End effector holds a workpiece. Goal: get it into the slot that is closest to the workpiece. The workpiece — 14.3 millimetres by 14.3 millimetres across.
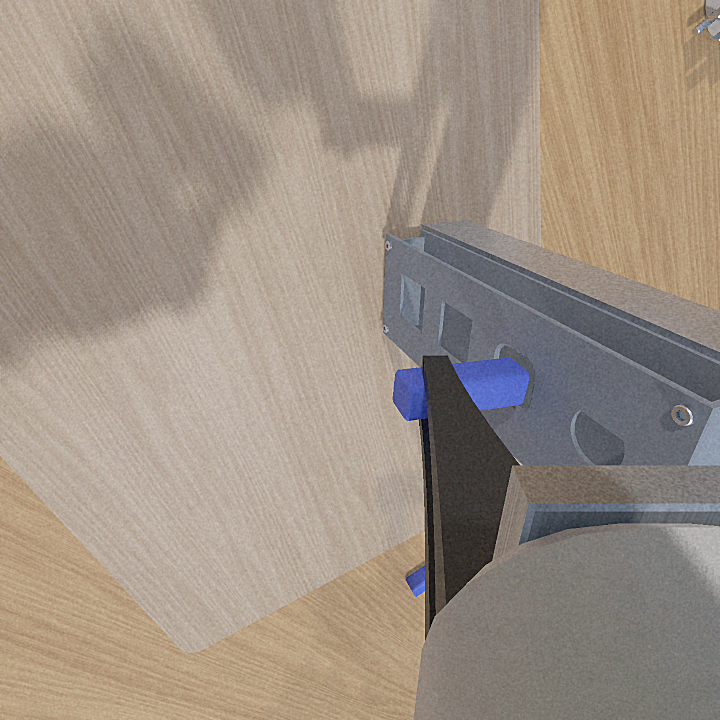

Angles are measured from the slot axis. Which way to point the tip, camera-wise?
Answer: Away from the camera.
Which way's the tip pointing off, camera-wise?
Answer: Toward the camera.
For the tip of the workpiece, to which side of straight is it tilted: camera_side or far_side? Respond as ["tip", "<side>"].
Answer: ["tip", "camera_side"]
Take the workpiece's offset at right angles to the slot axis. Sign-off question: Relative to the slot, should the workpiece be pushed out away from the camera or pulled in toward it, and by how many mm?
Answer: Out away from the camera, 5.3 mm
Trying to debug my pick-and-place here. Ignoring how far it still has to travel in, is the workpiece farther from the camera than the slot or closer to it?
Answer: Closer
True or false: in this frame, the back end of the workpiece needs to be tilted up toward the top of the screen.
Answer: False
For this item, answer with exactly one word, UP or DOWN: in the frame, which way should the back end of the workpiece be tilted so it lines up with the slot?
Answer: DOWN
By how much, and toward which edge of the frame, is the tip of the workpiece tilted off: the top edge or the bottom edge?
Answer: 6° toward the bottom edge
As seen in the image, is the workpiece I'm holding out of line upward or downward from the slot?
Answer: downward
